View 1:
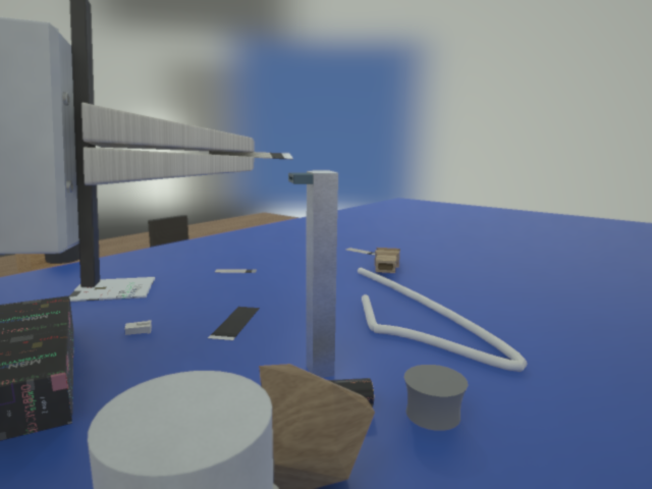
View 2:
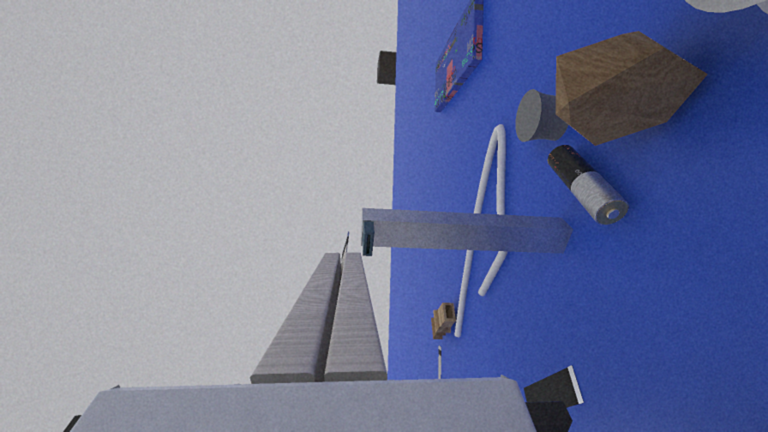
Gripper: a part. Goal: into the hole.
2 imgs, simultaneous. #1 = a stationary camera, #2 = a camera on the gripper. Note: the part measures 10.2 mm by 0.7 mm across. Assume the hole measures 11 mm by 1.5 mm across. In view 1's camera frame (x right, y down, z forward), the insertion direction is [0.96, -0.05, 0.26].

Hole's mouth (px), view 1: (290, 178)
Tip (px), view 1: (291, 156)
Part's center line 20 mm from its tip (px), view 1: (250, 154)
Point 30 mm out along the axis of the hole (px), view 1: (230, 179)
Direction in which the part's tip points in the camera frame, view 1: [0.96, -0.01, 0.27]
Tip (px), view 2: (346, 240)
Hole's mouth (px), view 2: (368, 244)
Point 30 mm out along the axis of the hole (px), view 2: (371, 285)
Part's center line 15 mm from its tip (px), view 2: (343, 259)
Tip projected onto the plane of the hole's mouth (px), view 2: (346, 240)
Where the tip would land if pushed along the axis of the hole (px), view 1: (291, 156)

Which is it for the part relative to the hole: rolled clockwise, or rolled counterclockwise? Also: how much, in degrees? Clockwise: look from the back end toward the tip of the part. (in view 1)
11° clockwise

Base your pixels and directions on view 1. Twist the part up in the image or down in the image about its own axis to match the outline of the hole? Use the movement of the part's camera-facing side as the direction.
Up

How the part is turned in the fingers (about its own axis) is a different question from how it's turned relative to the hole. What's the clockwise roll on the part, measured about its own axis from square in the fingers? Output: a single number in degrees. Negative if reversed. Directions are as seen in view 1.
17

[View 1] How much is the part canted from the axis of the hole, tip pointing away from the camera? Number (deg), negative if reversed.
0

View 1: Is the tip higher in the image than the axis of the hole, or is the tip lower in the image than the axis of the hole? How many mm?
10.8 mm higher

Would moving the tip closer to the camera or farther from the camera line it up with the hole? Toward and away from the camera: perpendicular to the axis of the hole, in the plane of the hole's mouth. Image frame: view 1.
Farther

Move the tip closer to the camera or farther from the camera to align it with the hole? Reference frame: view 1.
Farther

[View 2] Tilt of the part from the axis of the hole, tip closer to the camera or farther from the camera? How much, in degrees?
0°
